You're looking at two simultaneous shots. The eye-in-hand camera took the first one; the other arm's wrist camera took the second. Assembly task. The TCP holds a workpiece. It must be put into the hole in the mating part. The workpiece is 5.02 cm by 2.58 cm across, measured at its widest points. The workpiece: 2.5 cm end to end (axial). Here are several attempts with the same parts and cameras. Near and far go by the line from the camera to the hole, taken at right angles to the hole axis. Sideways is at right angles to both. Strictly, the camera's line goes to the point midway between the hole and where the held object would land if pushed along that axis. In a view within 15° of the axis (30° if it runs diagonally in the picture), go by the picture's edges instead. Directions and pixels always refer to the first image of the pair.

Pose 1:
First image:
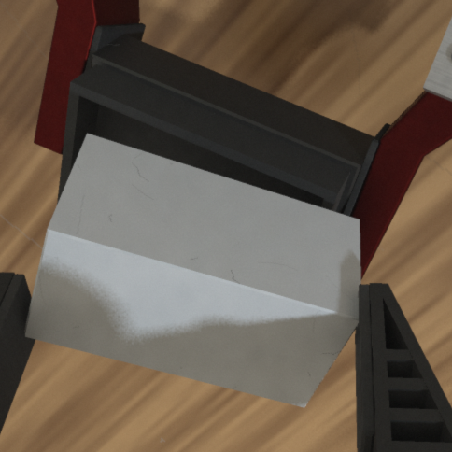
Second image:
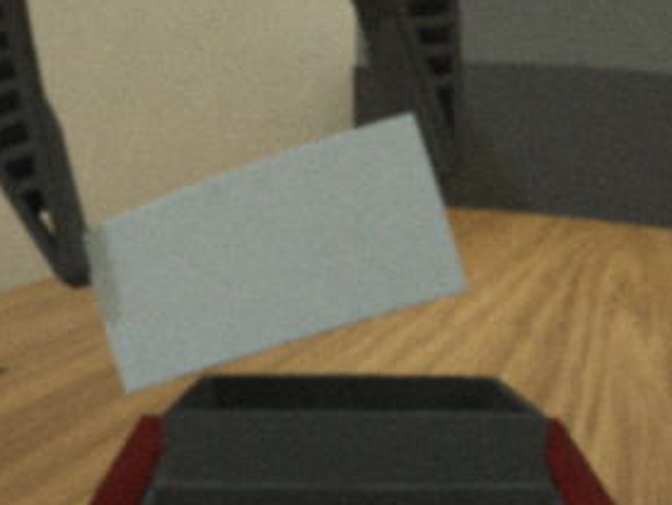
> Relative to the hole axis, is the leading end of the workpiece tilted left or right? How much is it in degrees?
Left, 18°

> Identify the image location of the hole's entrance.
(187, 202)

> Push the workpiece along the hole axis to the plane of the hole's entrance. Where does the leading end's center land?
(227, 203)

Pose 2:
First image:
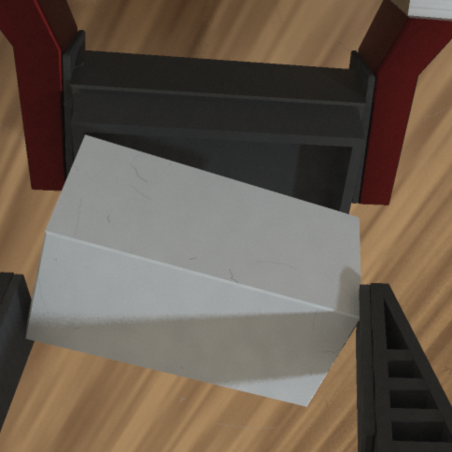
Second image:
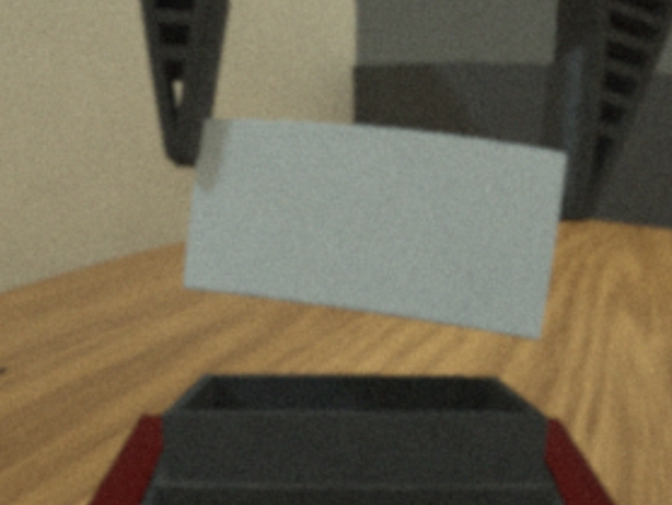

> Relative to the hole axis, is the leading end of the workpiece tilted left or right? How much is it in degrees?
Right, 7°

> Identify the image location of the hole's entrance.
(218, 193)

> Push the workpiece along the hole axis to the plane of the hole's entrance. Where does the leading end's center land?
(209, 179)

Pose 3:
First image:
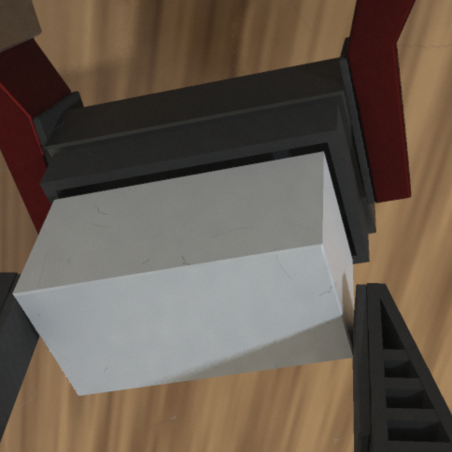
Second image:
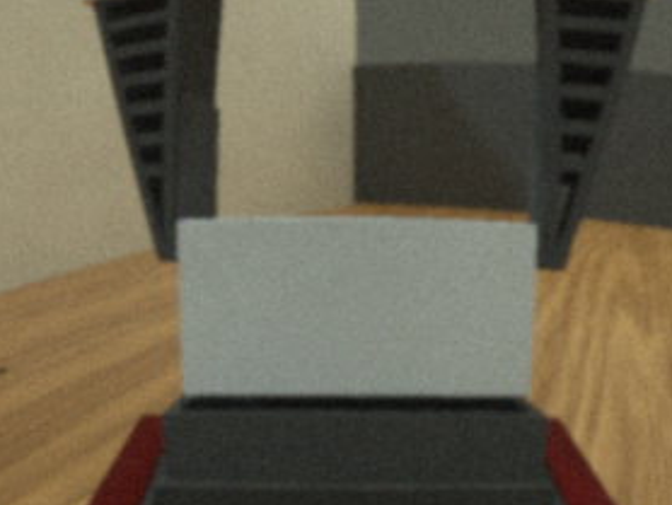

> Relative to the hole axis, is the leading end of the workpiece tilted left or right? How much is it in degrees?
0°

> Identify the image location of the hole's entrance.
(210, 224)

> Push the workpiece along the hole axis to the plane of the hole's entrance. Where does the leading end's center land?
(209, 222)

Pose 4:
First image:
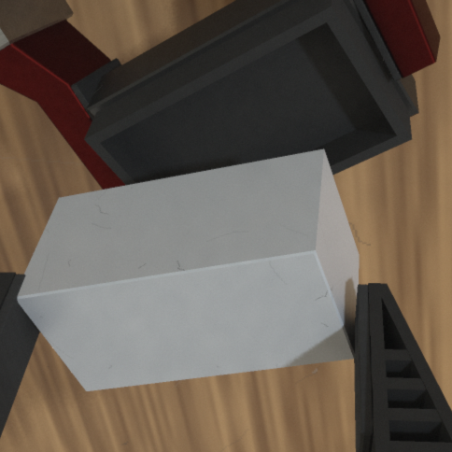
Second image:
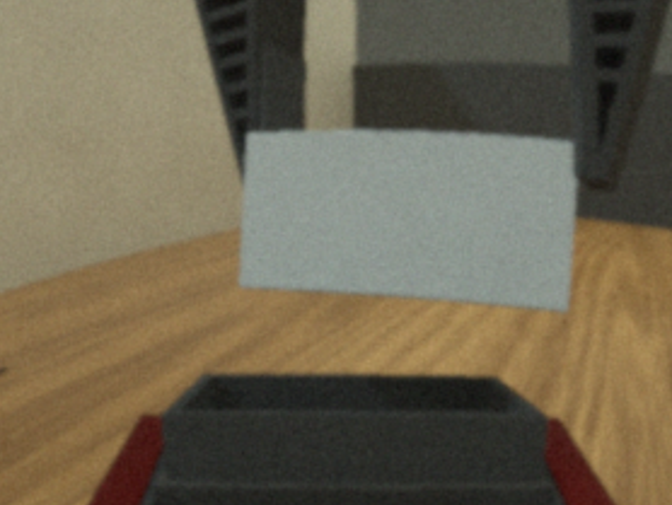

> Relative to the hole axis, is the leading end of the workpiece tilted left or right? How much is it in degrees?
Right, 1°

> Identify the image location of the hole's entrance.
(246, 139)

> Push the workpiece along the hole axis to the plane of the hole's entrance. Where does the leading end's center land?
(222, 176)

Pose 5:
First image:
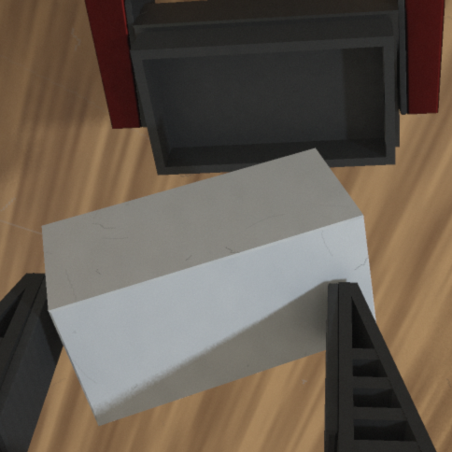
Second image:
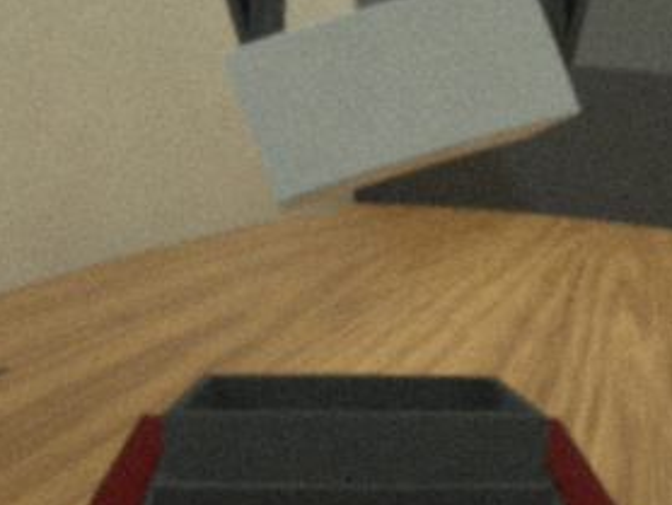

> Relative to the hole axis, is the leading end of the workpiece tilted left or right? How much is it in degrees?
Left, 19°

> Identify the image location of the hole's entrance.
(268, 110)

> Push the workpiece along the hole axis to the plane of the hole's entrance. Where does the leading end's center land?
(223, 140)

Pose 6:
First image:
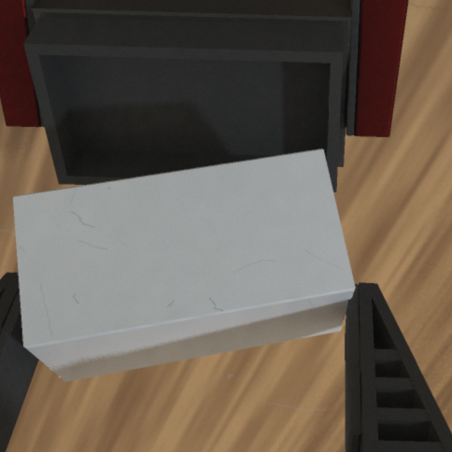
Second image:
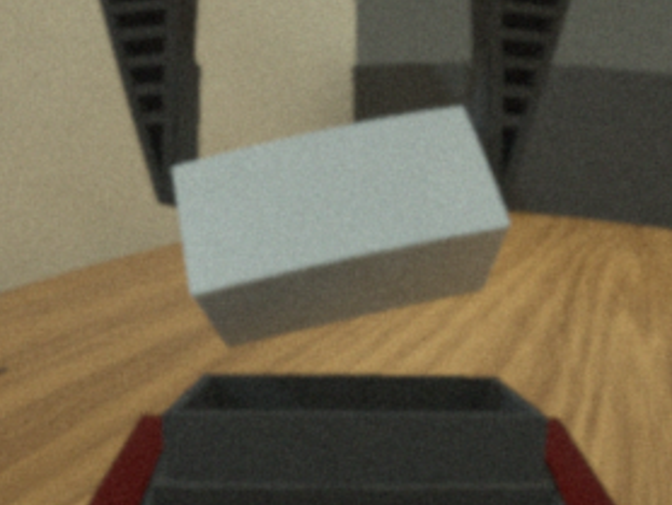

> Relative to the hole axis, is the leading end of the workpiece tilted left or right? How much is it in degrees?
Left, 20°

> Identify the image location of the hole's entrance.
(190, 122)

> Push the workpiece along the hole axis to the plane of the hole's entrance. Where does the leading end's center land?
(192, 150)
